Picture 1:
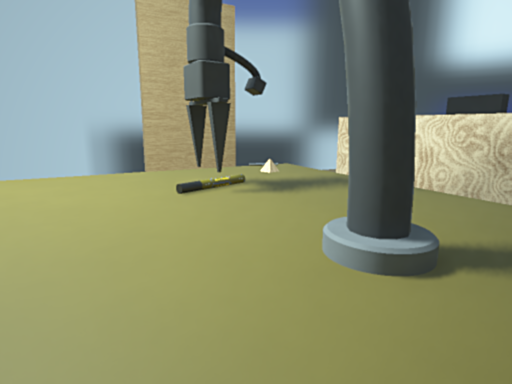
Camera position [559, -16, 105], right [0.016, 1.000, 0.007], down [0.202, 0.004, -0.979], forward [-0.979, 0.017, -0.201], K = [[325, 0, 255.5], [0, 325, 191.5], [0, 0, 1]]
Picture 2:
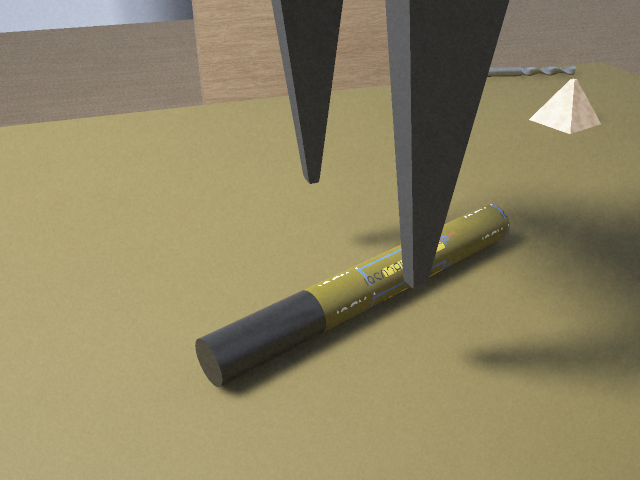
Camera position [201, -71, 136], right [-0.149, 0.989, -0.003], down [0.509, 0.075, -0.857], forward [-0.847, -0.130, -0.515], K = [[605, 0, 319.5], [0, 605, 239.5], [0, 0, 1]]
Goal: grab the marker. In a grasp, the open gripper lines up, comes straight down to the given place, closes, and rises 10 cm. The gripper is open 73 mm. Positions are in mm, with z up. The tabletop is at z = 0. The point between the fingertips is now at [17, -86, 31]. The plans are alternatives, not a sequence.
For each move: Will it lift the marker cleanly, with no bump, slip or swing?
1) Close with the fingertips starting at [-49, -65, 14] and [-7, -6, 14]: No.
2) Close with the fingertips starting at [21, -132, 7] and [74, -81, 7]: Yes.
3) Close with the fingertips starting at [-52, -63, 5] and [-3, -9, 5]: Yes.
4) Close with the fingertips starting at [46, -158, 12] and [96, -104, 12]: No.
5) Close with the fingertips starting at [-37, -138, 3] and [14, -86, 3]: No.
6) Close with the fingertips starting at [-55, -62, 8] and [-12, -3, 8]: Yes.
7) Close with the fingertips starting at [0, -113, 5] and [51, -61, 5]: Yes.
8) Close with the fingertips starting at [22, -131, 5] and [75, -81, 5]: Yes.
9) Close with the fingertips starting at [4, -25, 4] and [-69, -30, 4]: No.
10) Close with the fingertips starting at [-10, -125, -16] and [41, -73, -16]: No.
